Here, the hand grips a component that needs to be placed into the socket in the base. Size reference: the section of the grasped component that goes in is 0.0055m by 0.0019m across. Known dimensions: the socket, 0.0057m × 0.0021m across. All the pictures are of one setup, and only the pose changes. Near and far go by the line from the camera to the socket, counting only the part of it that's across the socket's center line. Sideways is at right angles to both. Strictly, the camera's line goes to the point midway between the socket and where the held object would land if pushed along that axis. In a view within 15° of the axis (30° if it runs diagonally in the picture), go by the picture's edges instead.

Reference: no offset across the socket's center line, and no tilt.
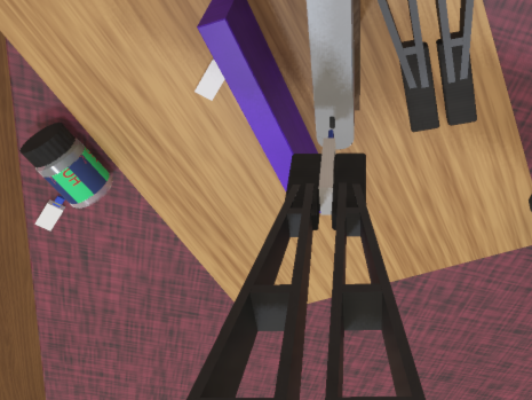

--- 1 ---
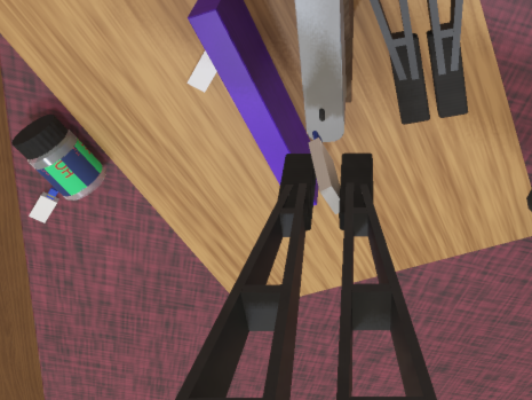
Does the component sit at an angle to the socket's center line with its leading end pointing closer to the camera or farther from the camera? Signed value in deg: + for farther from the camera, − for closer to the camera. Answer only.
2
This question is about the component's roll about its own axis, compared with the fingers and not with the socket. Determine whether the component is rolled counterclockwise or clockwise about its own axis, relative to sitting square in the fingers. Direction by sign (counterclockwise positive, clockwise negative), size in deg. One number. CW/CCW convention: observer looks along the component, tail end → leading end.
23
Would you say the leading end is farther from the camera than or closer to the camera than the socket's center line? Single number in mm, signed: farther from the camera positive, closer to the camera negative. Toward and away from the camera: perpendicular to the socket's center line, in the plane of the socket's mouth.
3
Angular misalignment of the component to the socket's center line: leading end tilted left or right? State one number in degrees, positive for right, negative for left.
-12
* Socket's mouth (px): (322, 114)
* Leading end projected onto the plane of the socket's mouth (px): (318, 122)
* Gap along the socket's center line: 9 mm

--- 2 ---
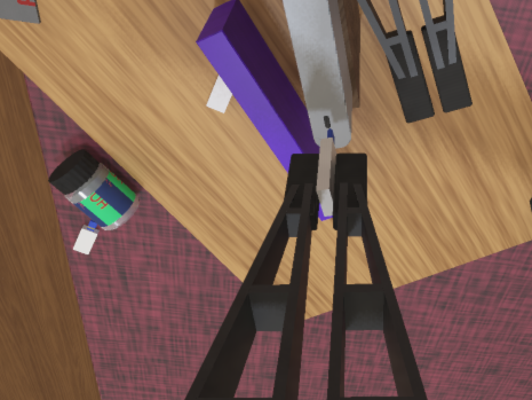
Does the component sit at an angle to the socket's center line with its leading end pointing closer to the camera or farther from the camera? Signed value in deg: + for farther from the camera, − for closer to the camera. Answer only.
-2
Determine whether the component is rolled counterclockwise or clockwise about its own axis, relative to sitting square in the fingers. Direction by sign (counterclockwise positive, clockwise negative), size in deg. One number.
10
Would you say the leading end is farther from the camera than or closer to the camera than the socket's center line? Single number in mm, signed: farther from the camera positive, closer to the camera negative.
1
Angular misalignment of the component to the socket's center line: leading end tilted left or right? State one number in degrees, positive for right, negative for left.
0
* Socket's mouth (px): (327, 122)
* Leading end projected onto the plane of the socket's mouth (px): (332, 123)
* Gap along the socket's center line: 7 mm

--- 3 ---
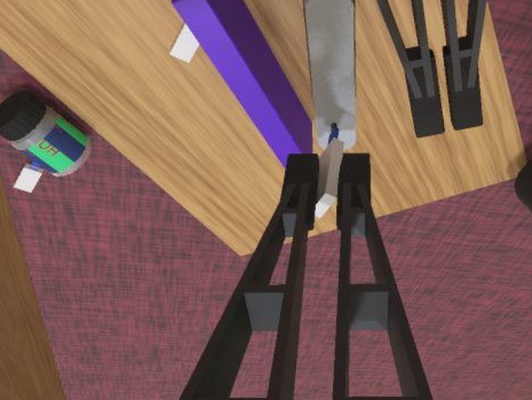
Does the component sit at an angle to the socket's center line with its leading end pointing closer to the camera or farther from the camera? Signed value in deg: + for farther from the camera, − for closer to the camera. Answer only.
6
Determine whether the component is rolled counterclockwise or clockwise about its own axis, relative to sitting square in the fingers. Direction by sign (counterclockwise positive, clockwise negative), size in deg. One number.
-30
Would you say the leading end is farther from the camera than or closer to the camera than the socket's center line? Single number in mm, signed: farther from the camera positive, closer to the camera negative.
0
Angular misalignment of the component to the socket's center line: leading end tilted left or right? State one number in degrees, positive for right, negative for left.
8
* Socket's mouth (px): (333, 128)
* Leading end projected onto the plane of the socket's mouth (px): (333, 128)
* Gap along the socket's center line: 2 mm

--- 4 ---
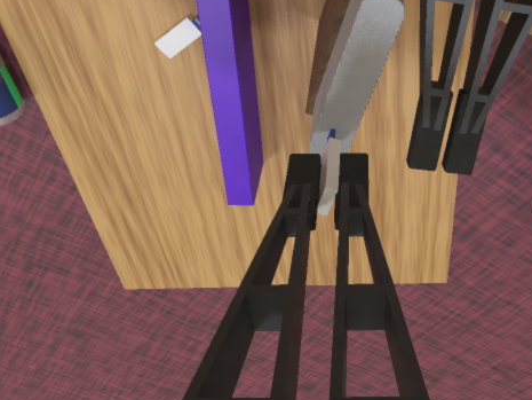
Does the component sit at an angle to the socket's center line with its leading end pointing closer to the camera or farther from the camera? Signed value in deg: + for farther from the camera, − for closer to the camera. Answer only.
0
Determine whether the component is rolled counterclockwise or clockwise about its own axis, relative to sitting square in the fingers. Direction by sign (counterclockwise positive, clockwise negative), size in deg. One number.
-20
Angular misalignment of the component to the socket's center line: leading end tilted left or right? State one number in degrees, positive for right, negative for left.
0
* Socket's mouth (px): (331, 135)
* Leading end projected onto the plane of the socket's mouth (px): (331, 135)
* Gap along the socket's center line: 0 mm

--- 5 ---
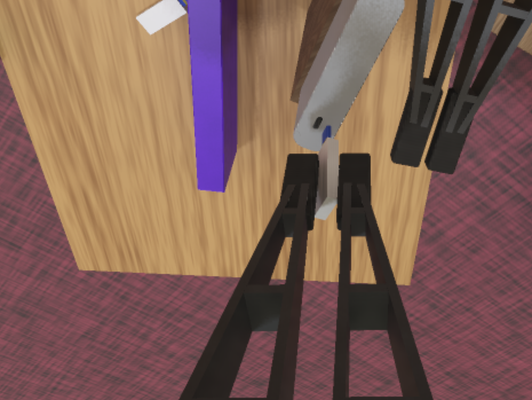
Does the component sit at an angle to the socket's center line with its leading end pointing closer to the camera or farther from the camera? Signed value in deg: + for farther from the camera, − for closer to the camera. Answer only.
-9
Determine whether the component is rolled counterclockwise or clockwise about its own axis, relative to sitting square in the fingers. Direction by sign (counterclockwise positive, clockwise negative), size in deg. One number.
-26
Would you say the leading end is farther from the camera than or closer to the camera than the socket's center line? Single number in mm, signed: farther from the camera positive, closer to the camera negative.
2
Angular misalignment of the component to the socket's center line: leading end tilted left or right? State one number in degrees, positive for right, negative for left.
-3
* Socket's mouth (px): (317, 122)
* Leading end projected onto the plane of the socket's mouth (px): (327, 127)
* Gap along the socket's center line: 2 mm

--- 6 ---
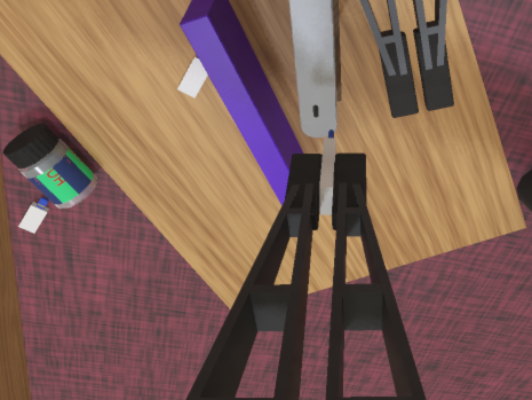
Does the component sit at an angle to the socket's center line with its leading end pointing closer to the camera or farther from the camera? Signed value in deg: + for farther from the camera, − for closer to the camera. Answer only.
0
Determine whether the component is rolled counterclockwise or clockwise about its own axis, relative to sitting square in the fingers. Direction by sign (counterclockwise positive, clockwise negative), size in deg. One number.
-2
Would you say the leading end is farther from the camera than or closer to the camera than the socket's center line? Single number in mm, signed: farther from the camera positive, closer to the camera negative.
-1
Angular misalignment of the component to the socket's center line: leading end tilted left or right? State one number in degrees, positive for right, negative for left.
3
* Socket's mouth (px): (315, 111)
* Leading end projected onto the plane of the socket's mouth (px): (331, 108)
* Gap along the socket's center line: 18 mm

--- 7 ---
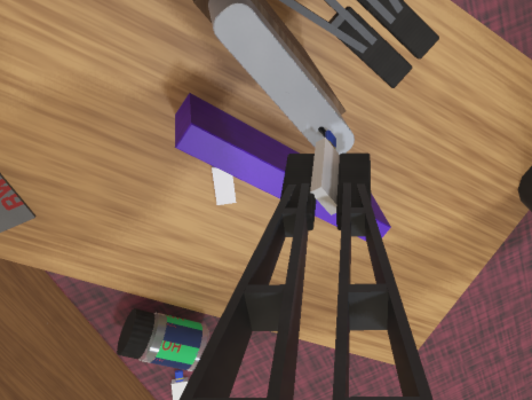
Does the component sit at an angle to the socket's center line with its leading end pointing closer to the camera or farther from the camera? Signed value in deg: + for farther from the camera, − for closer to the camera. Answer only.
-2
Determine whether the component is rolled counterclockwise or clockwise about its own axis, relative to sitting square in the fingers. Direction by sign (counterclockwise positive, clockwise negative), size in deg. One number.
31
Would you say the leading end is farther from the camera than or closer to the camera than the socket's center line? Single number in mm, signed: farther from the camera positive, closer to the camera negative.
1
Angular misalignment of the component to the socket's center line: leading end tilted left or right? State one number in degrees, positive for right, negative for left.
19
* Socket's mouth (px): (323, 132)
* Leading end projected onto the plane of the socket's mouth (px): (329, 132)
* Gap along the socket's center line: 3 mm
